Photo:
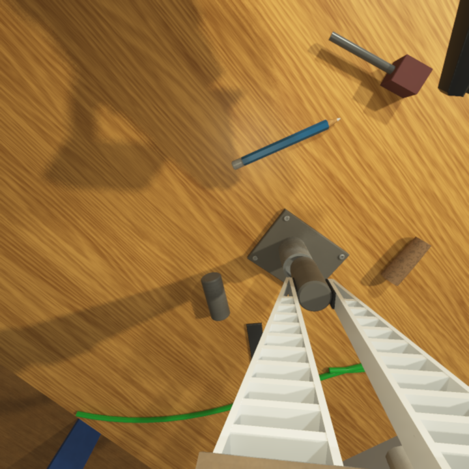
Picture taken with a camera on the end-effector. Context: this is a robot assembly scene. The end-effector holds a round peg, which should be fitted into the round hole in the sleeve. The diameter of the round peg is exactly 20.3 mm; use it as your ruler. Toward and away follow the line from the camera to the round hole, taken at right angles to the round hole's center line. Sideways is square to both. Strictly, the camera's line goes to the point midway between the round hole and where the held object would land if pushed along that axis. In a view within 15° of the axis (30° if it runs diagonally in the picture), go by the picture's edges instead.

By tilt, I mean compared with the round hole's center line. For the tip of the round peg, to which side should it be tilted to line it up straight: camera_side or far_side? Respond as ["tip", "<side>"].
["tip", "camera_side"]
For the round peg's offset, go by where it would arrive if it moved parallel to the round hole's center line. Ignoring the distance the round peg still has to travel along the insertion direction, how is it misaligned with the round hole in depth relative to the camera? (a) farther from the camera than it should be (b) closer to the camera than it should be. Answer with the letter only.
b
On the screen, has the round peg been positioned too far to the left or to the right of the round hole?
It has been positioned too far to the right.
